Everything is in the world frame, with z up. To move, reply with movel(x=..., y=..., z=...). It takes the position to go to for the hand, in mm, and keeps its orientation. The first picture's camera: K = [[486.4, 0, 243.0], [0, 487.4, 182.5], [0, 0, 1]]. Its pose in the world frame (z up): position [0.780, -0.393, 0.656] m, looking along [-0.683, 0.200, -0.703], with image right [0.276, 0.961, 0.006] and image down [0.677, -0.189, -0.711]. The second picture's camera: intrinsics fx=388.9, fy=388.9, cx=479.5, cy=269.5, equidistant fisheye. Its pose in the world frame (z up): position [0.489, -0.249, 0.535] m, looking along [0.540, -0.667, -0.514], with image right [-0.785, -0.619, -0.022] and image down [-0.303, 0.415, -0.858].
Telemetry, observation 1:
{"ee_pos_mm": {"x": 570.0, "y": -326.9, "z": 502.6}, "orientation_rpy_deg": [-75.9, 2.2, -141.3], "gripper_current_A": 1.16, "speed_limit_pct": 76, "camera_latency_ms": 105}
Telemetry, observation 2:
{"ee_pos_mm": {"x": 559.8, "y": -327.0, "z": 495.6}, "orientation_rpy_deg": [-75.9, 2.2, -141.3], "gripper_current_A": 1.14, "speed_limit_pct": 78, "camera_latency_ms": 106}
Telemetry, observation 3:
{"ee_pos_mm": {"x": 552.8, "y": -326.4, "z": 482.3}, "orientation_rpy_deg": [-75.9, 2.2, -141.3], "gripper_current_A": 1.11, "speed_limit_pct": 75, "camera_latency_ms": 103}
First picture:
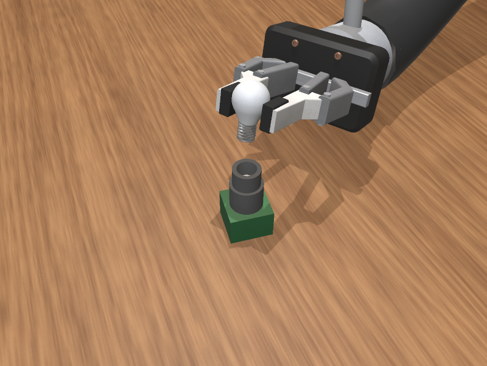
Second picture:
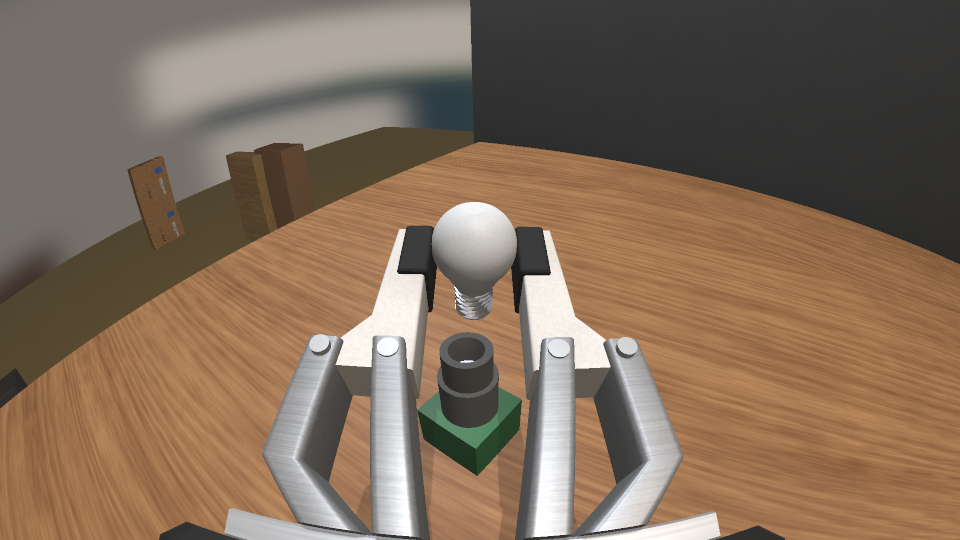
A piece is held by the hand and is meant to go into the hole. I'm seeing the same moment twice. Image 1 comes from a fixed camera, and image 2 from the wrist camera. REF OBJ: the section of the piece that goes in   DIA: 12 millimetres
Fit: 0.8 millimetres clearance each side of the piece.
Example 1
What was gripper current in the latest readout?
1.11 A
